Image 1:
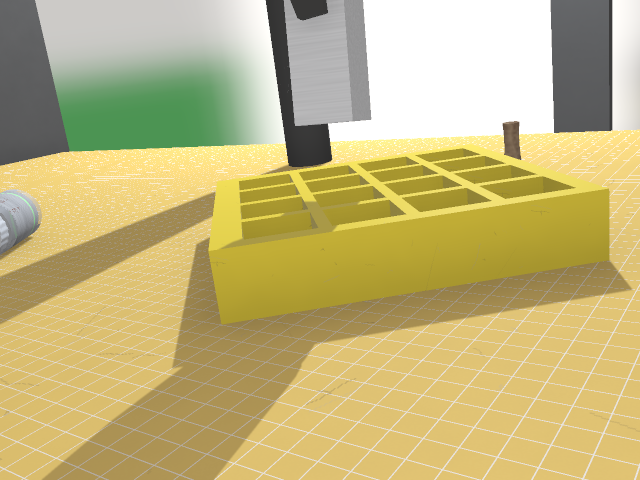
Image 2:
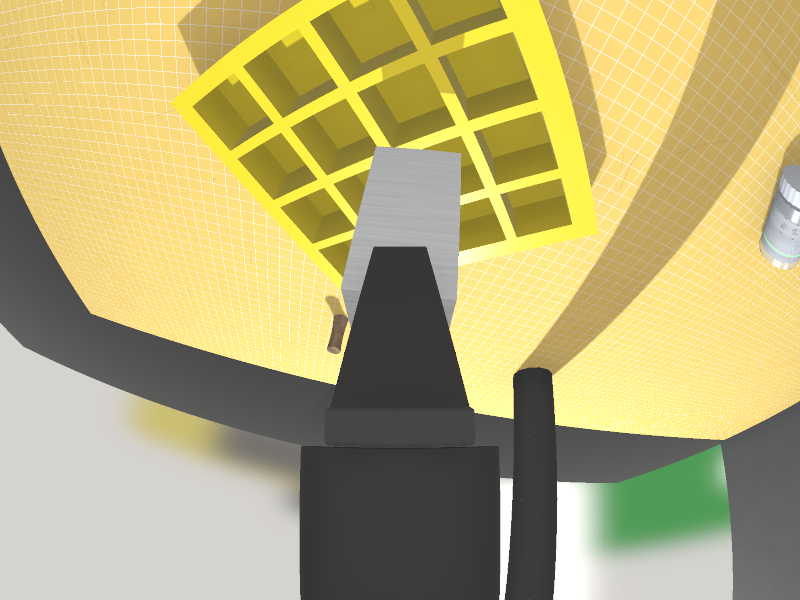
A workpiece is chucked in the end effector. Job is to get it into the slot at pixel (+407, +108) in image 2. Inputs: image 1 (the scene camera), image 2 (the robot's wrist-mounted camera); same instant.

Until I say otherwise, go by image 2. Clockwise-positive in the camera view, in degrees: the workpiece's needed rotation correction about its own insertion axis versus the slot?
-28°
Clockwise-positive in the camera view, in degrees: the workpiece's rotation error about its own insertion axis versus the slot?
28°
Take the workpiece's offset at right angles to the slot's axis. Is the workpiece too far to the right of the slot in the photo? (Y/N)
Y
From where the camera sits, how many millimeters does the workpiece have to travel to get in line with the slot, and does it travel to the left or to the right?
10.2 mm, to the left
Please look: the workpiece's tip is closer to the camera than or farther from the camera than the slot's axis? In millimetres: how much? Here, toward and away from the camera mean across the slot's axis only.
13.6 mm farther
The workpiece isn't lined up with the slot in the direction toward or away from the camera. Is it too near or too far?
Too far
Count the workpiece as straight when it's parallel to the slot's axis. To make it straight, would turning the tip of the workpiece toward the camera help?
No
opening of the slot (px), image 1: (347, 196)
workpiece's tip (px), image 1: (334, 122)
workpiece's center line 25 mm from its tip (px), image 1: (330, 76)
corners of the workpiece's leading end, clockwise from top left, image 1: (294, 126), (352, 121), (371, 119), (317, 124)
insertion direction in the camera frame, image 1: [0.13, 0.95, 0.27]
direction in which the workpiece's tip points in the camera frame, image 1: [0.08, 0.98, 0.17]
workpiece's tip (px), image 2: (417, 179)
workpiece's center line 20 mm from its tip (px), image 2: (412, 214)
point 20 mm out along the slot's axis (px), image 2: (402, 127)
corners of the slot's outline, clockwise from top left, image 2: (356, 92), (424, 63), (455, 125), (392, 148)
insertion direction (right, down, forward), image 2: [0.11, -0.80, 0.59]
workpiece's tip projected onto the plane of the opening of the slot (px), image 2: (423, 135)
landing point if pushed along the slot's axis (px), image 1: (342, 190)
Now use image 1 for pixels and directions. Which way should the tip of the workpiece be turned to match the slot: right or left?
Right
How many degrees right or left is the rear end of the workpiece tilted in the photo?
2° right.
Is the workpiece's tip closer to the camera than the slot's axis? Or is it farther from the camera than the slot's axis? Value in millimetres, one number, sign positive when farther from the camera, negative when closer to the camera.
+16.8
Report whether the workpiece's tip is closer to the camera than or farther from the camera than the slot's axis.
farther
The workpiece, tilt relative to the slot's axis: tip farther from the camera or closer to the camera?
closer
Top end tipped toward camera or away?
away
